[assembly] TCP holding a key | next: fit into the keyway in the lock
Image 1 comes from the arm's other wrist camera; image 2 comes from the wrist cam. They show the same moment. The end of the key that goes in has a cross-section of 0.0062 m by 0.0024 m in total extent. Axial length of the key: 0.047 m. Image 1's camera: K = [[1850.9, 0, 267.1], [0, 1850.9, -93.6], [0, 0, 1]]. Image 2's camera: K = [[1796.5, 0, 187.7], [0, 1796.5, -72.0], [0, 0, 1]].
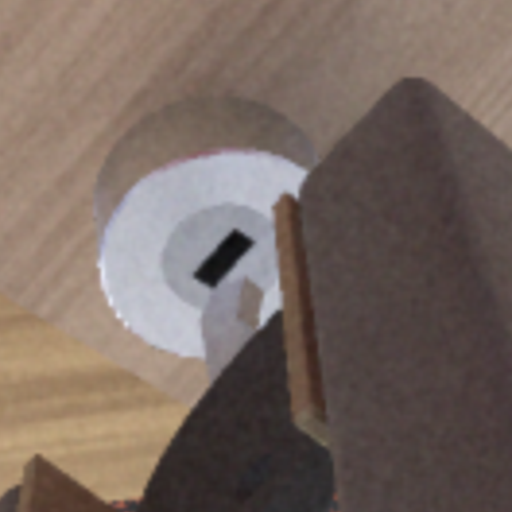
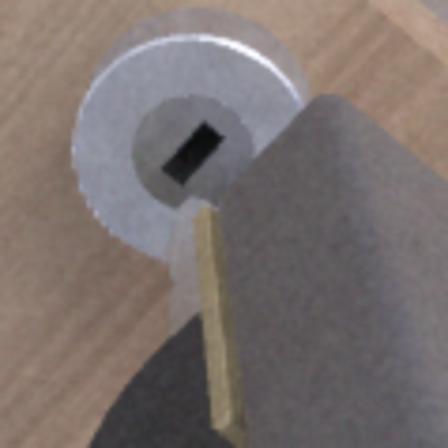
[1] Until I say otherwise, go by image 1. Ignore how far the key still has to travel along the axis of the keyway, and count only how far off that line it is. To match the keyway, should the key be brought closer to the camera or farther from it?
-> Farther
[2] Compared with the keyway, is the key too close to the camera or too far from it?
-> Too close
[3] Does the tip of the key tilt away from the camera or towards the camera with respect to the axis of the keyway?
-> Away
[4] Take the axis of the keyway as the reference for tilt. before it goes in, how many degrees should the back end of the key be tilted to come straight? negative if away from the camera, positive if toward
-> -14.1°
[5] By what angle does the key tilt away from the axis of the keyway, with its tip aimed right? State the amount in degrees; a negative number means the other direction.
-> 0.3
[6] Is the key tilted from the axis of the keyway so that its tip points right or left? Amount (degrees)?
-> 0.3° right
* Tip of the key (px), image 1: (228, 290)
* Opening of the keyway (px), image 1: (223, 258)
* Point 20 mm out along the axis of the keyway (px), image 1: (251, 382)
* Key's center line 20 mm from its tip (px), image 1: (246, 374)
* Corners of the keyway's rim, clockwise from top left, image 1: (234, 227), (256, 241), (212, 289), (190, 275)
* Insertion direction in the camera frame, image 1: [-0.15, -0.37, 0.92]
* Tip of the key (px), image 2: (193, 209)
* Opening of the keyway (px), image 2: (192, 153)
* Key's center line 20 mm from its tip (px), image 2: (191, 345)
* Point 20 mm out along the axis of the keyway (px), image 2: (178, 227)
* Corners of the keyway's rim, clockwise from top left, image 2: (203, 120), (225, 138), (182, 186), (160, 168)
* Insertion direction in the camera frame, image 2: [0.07, -0.20, 0.98]
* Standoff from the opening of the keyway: 9.1 mm
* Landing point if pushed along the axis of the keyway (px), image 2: (199, 177)
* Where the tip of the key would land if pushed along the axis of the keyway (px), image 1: (216, 237)
